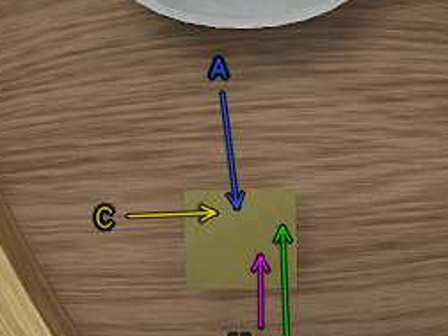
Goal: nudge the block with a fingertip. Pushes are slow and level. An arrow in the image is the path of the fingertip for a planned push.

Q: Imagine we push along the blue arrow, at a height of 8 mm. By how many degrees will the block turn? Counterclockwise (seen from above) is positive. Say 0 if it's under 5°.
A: 0
